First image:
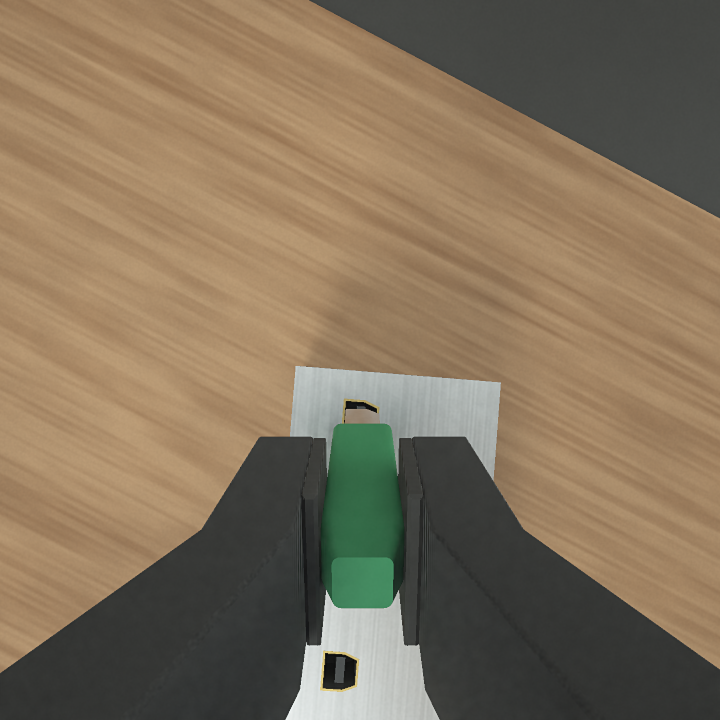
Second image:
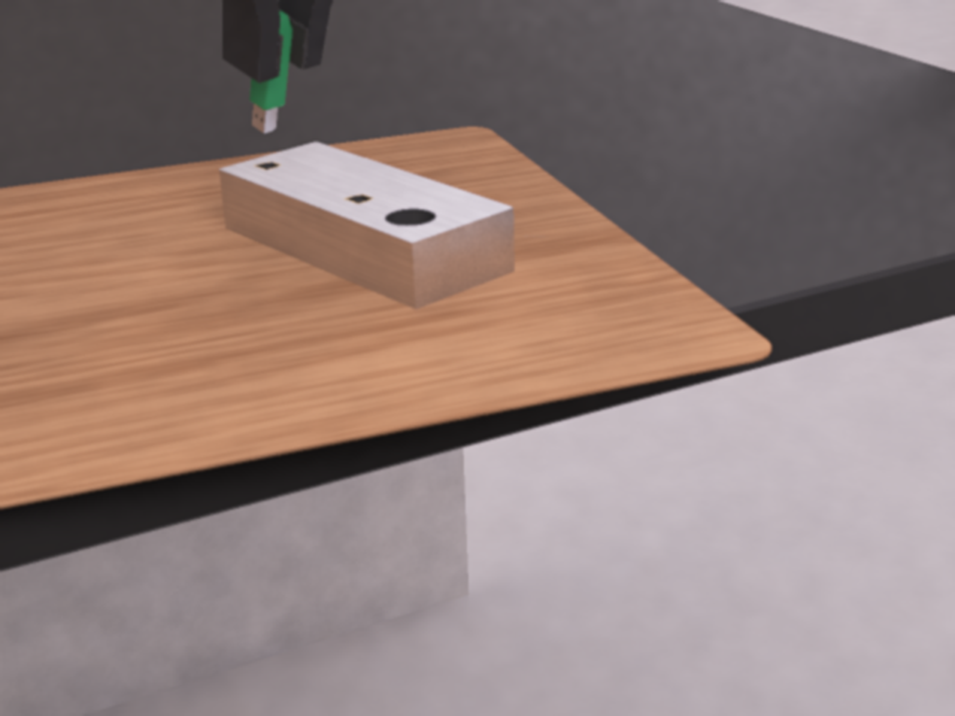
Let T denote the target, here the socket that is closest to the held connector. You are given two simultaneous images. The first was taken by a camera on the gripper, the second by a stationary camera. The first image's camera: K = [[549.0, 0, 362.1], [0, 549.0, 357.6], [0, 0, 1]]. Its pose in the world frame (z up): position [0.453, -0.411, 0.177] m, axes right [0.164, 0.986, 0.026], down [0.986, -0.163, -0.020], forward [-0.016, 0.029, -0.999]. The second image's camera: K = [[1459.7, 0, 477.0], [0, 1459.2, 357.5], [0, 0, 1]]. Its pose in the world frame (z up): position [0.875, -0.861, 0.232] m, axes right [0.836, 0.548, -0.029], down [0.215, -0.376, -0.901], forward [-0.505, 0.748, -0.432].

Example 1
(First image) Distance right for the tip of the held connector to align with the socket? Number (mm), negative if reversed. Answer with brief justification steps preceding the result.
Tip at (362, 425), socket at (360, 419)
Gap along the axis ≈ 16.9 mm
Pushed straight in, it lands at (360, 418)
Its miss has a component of 0.5 px right
Scale that way ≈ 3.97 px/mm
Offset = 0.5 / 3.97 = 0.1 mm
=> -0.1
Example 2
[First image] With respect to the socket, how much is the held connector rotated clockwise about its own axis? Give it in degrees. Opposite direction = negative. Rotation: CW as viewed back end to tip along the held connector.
-5
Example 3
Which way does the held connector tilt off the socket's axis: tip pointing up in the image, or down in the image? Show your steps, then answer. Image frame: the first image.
Tip at (362, 425)
50 mm back along its center line: (362, 571)
If it were straight, that would be at (372, 464)
The difference has a component of 111.2 px down in the image
At about 7.64 px/mm, that's 111.2 / 7.64 = 14.6 mm
Its back end leans asin(14.6 / 50) = 17° that way, so its tip points up in the image
=> Up
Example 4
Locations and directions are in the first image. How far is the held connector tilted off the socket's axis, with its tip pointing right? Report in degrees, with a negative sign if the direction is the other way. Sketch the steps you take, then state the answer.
Tip at (362, 425)
50 mm back along its center line: (362, 571)
If it were straight, that would be at (372, 464)
The difference has a component of 9.3 px left
At about 7.6 px/mm, that's 9.3 / 7.6 = 1.2 mm
Its back end leans asin(1.2 / 50) = 1° that way, so its tip points right
=> 1
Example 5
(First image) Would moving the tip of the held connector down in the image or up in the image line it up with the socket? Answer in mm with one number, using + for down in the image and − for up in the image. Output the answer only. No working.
0.2
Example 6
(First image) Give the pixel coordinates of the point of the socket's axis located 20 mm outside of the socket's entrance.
(362, 427)
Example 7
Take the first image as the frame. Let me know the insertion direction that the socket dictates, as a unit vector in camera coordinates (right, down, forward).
[-0.03, 0.02, 1.00]
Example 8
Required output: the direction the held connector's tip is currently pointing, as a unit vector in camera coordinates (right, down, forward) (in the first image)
[0.00, -0.27, 0.96]
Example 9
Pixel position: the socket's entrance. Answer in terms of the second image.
(268, 165)
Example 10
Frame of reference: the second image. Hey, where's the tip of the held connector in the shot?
(264, 127)
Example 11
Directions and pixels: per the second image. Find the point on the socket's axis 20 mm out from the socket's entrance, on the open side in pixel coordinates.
(264, 120)
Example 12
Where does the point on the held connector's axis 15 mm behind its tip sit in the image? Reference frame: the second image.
(267, 96)
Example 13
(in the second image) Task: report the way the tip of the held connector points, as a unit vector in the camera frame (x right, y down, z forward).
[-0.17, 0.77, 0.61]
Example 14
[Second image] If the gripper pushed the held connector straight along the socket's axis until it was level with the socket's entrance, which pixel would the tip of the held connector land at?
(268, 165)
